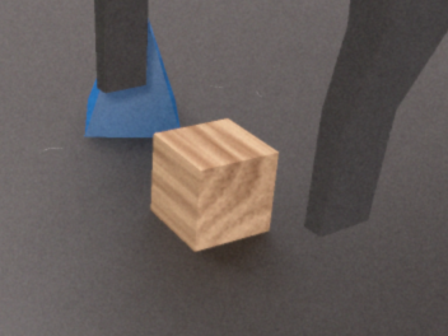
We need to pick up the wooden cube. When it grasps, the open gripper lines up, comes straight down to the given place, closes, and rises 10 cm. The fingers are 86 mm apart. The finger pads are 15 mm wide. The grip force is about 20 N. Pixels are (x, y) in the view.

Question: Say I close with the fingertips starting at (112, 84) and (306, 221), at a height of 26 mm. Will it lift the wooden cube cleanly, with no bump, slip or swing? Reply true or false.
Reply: false
